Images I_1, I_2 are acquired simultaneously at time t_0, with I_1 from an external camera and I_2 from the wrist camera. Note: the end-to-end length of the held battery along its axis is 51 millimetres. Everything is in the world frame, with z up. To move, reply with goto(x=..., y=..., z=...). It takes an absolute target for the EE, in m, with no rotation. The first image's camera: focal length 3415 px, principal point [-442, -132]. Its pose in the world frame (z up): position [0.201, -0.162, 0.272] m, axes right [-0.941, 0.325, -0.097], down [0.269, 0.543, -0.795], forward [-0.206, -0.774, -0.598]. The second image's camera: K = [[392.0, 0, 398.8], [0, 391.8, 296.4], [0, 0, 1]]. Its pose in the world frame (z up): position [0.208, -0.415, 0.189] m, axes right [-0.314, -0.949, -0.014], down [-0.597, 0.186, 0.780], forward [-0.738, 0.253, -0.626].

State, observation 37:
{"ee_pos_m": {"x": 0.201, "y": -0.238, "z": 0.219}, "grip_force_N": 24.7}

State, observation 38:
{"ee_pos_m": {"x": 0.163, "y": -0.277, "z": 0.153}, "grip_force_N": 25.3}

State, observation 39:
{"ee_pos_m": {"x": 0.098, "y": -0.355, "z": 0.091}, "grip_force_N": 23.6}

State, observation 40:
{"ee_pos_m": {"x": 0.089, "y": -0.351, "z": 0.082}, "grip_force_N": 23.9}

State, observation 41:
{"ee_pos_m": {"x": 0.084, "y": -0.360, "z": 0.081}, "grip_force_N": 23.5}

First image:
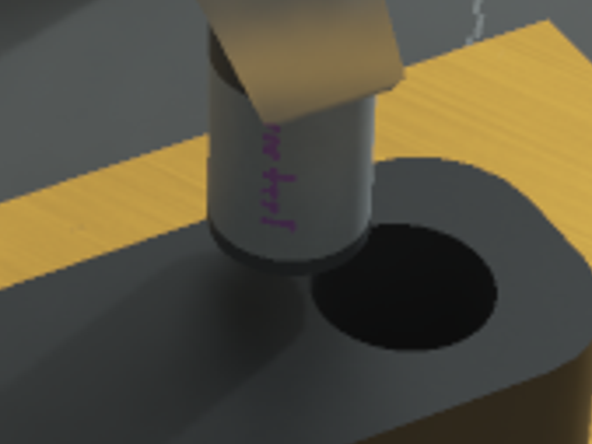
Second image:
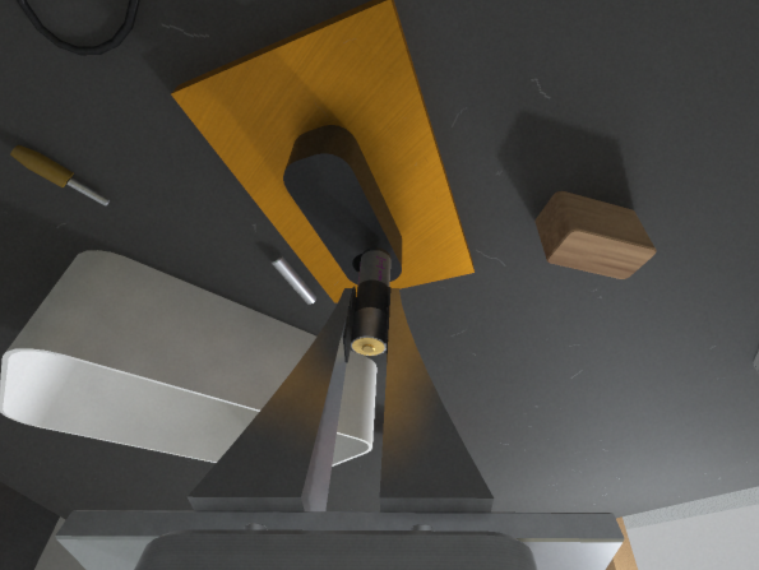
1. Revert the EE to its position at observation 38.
goto(x=0.163, y=-0.277, z=0.153)
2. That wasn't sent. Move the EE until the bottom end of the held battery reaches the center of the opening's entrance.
goto(x=0.076, y=-0.353, z=0.077)
